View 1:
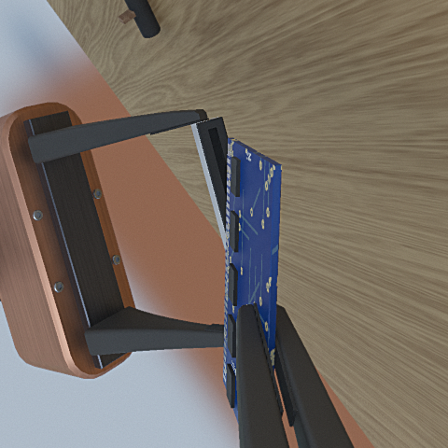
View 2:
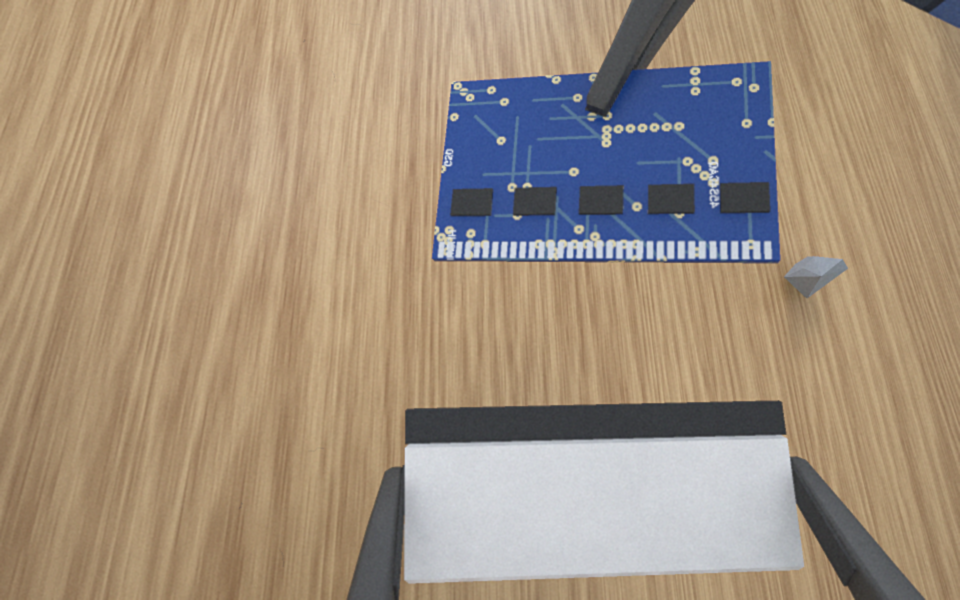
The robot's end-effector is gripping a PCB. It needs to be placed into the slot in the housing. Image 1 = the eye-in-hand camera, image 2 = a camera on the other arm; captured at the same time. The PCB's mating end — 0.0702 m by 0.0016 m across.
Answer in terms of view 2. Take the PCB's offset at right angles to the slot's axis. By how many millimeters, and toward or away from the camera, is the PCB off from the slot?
8 mm toward the camera.
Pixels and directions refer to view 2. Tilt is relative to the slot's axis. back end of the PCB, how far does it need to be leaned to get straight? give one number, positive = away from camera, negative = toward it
-3°
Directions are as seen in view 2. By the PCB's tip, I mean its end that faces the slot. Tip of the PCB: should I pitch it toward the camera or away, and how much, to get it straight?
Away, 3°
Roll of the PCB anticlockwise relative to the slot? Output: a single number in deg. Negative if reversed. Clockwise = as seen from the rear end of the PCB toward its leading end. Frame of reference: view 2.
-15
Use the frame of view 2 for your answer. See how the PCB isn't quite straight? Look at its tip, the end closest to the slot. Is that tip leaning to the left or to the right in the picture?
Left
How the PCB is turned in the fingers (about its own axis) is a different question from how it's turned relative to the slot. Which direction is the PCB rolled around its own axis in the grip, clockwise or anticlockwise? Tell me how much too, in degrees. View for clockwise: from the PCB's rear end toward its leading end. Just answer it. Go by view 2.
0°
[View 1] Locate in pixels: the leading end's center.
[228, 263]
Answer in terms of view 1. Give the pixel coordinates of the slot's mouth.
[240, 233]
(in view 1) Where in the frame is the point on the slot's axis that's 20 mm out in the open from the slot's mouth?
[251, 246]
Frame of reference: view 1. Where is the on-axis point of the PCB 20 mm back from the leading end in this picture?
[244, 290]
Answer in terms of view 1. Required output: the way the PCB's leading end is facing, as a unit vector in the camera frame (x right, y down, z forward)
[-0.05, -0.17, 0.98]
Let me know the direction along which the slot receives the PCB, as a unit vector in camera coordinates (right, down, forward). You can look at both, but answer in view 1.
[0.02, -0.07, 1.00]
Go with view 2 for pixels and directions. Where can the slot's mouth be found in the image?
[591, 405]
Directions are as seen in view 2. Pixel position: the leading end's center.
[594, 261]
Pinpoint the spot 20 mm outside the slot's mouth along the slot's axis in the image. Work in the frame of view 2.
[585, 311]
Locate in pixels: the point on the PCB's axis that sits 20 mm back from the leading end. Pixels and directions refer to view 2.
[598, 173]
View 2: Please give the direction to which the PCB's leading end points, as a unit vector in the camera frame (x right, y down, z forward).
[-0.09, 0.96, -0.27]
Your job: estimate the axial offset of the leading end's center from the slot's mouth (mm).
29 mm
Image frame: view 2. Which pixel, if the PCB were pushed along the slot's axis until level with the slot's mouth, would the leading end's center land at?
[604, 402]
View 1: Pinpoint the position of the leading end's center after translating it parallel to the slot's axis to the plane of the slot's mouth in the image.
[216, 242]
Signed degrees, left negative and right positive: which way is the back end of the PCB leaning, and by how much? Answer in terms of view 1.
+4°
